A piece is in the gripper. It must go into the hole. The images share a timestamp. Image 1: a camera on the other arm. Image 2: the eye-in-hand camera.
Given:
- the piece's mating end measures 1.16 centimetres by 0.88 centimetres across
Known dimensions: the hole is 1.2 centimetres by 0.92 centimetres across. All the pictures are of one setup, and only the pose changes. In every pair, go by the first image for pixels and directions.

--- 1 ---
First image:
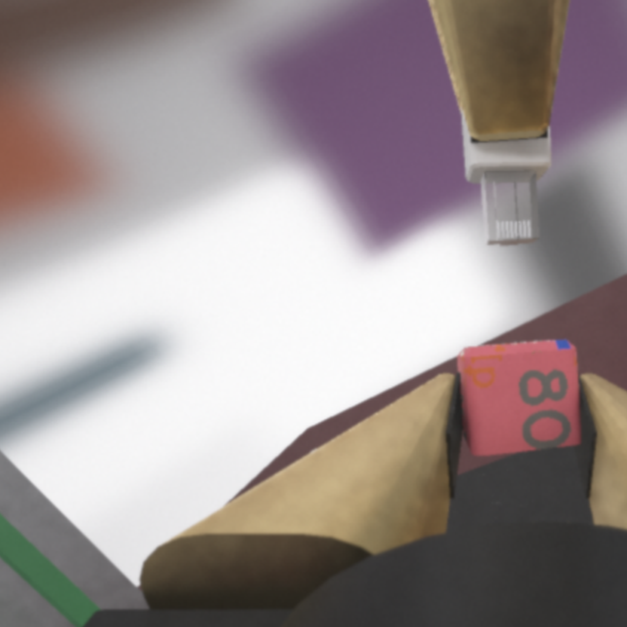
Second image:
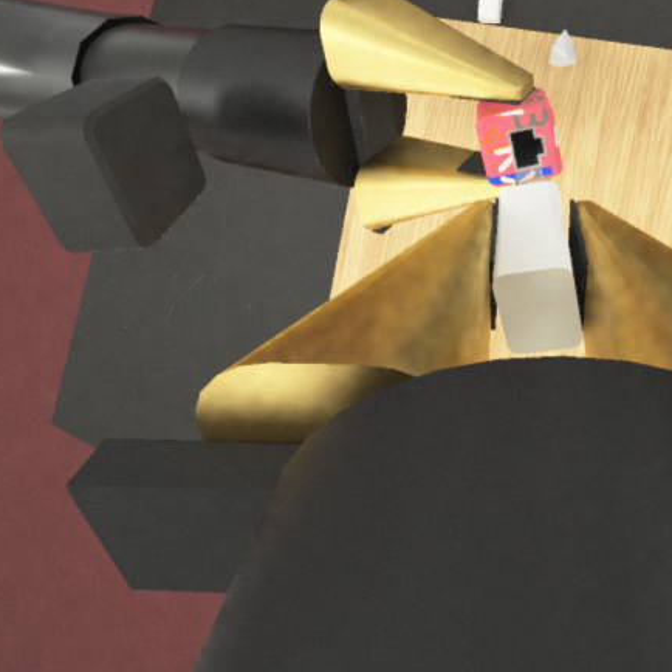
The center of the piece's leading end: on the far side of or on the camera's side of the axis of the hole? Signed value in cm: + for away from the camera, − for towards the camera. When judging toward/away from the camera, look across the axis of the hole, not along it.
+0.04
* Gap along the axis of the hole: 2.34 cm

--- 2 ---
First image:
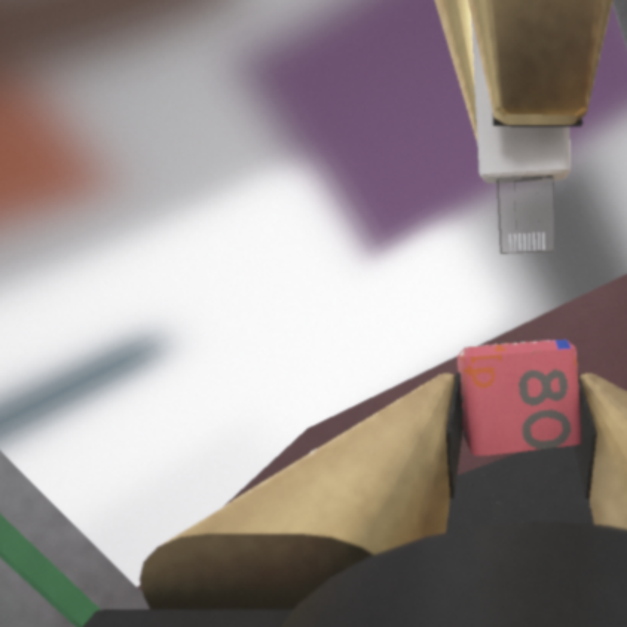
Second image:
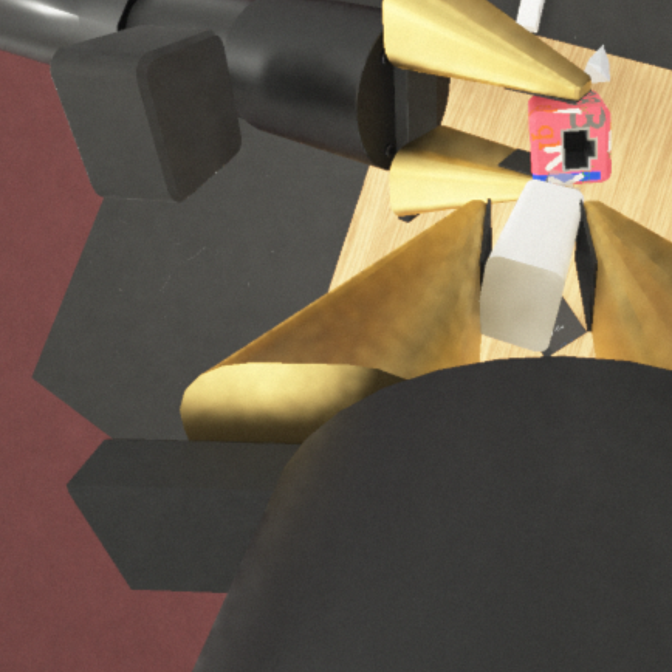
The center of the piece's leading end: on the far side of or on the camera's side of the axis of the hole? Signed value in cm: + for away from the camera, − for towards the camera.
-0.58
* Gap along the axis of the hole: 1.96 cm

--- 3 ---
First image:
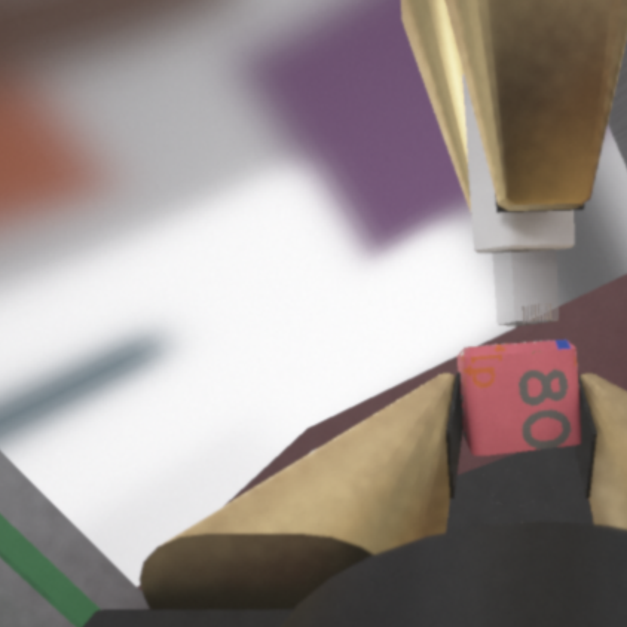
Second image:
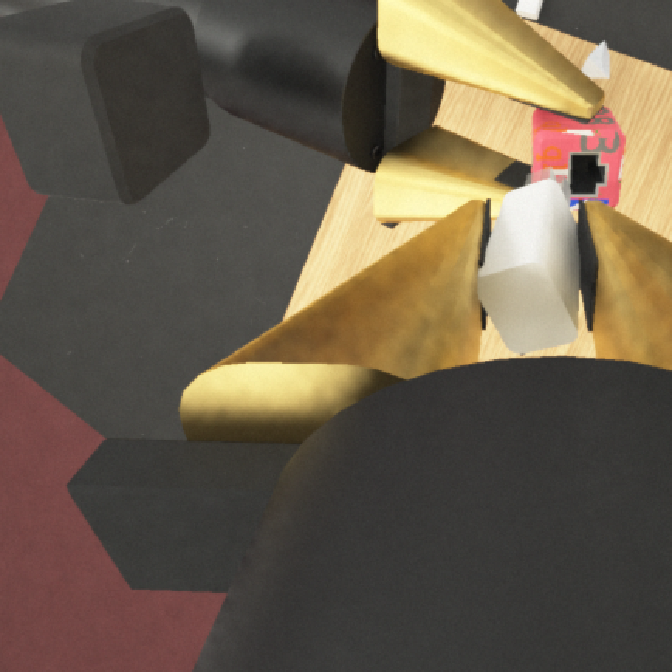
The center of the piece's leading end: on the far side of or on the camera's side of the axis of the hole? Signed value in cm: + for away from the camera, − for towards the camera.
-0.90
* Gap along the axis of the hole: 0.42 cm

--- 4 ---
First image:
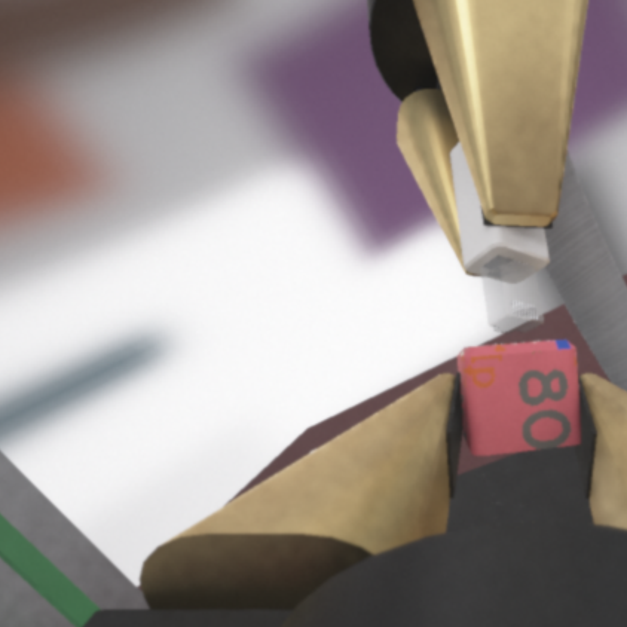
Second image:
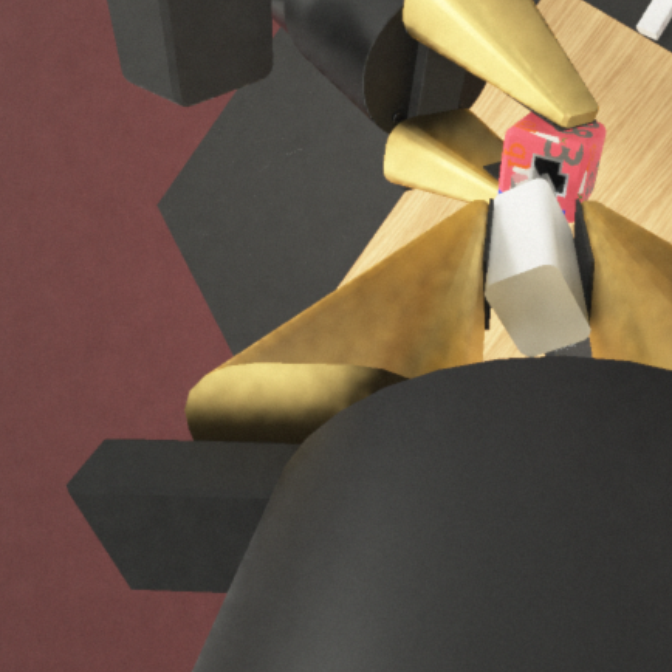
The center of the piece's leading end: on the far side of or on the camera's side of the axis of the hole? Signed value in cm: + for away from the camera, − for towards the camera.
-0.16
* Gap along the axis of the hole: 0.43 cm

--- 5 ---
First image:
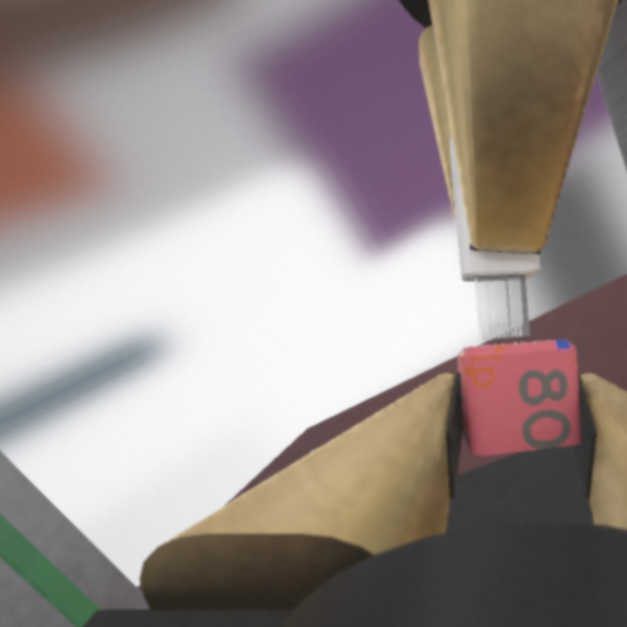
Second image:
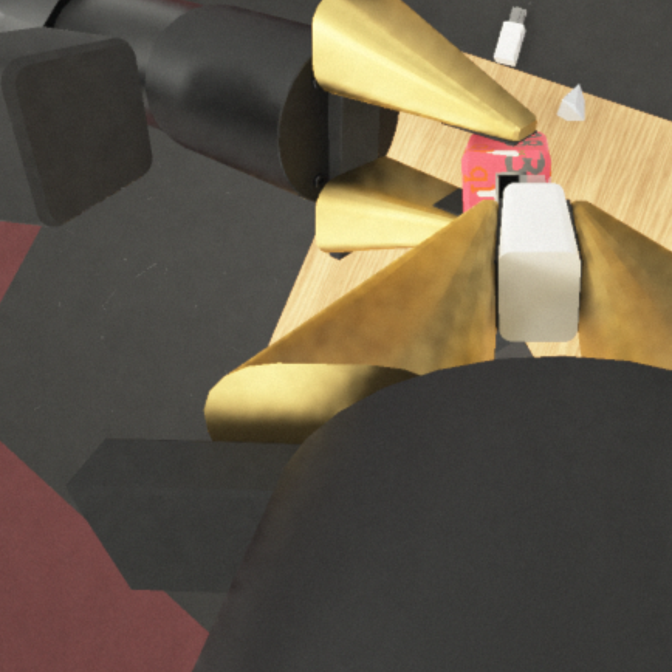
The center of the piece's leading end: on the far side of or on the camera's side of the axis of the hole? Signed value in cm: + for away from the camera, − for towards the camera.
+0.52
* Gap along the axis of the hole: 0.11 cm

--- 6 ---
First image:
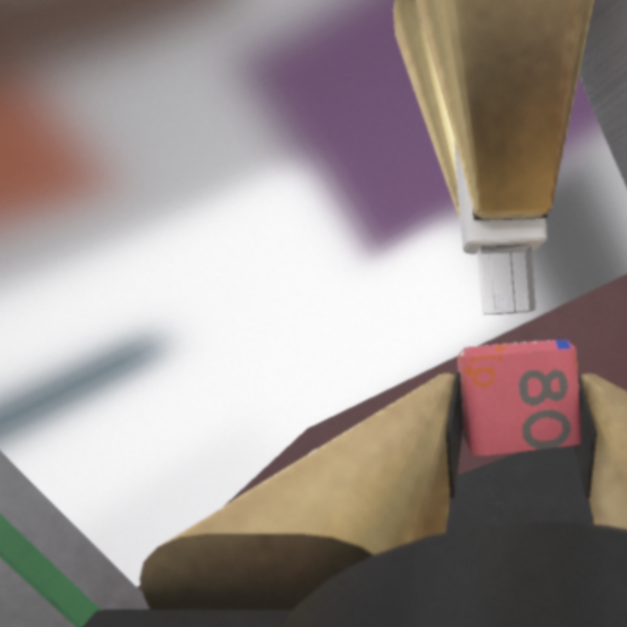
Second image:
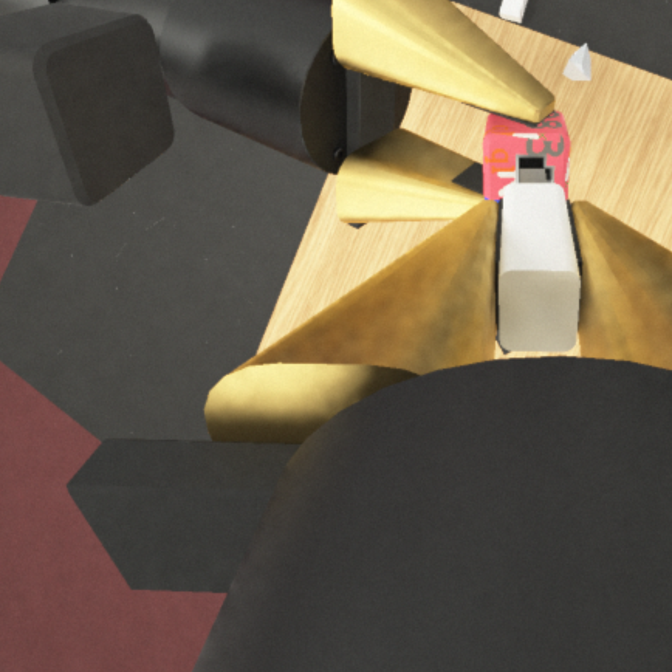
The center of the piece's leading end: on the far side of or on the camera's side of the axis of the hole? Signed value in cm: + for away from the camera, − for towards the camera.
0.00
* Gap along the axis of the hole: 0.71 cm
